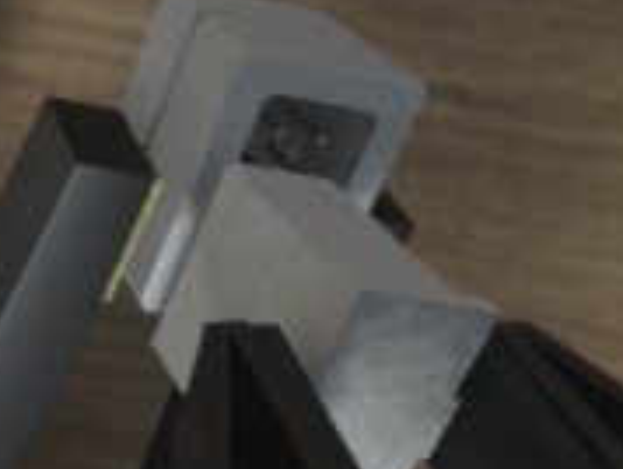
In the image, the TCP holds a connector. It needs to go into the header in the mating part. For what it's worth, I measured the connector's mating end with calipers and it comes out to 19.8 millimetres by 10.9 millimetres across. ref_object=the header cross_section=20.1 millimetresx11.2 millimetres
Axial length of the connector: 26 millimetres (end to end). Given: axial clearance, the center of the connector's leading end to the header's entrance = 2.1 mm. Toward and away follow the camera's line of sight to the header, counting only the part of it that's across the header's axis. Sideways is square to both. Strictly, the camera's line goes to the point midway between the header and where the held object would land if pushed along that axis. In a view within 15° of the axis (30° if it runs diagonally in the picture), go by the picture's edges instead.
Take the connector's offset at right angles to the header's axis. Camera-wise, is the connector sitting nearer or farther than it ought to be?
farther
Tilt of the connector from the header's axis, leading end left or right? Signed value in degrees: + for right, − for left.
-1.1
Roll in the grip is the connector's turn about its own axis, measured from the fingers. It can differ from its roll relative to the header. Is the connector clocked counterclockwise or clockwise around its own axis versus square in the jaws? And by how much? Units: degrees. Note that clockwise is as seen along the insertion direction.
Clockwise, 11.5°
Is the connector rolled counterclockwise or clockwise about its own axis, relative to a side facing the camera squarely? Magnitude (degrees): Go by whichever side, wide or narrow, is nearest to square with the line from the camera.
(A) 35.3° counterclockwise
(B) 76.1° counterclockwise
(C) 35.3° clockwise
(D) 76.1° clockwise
A
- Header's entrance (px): (279, 203)
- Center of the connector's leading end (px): (239, 265)
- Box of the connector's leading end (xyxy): [148, 160, 337, 362]
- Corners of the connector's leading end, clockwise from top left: (227, 160), (337, 179), (251, 362), (148, 346)
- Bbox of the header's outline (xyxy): [183, 91, 382, 305]
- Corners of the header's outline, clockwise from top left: (267, 91), (382, 114), (290, 305), (183, 286)
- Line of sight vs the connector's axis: 36.4°
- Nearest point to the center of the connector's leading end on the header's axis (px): (288, 213)
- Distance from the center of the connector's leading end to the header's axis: 6.4 mm
